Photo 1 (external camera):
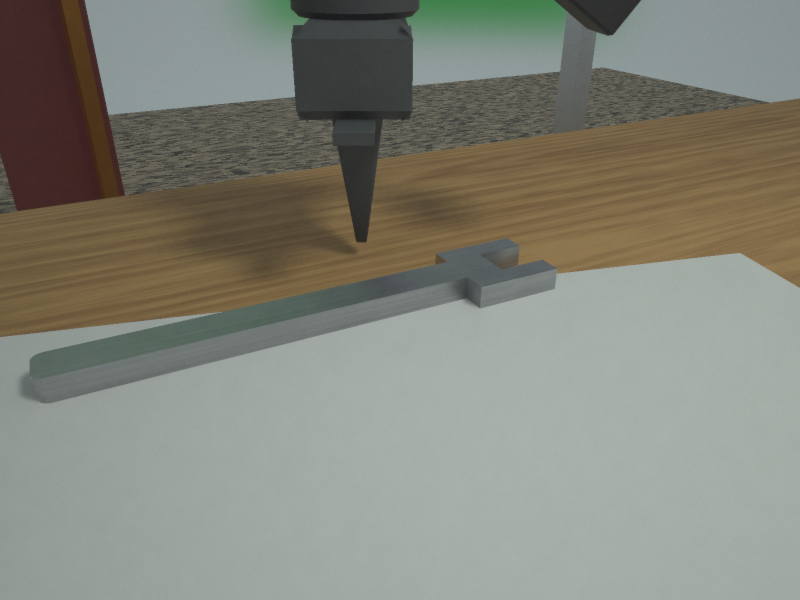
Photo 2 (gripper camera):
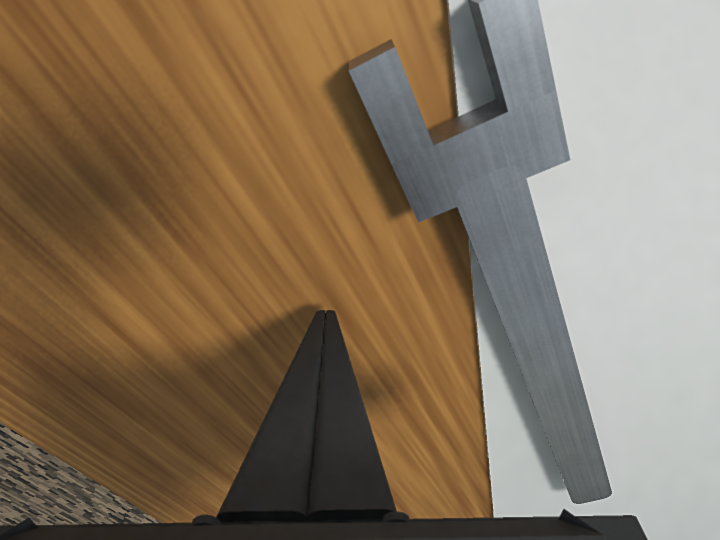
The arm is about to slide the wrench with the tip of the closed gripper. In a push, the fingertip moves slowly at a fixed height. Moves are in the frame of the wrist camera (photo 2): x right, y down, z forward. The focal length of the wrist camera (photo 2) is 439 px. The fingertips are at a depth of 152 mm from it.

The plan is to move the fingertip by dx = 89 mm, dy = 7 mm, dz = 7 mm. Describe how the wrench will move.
It slides along with almost no turn.

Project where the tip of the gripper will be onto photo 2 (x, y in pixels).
[574, 334]

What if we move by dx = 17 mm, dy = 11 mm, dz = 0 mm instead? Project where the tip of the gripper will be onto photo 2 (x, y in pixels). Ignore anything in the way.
[376, 346]
